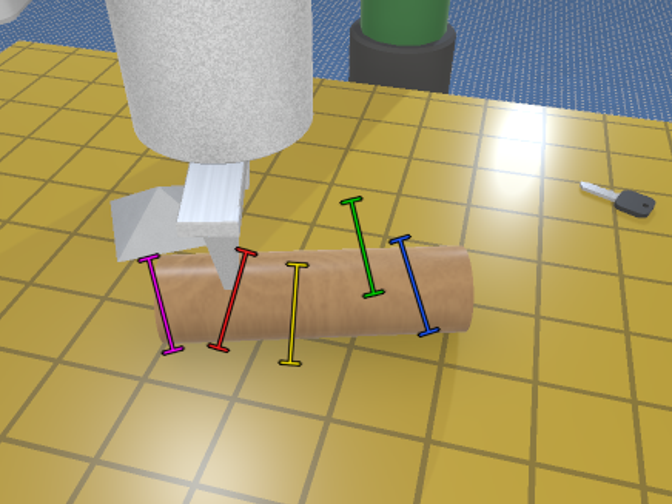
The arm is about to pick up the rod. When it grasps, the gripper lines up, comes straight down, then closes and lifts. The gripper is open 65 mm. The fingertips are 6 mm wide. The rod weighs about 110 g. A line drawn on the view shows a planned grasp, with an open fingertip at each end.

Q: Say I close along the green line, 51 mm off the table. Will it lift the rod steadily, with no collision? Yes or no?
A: No
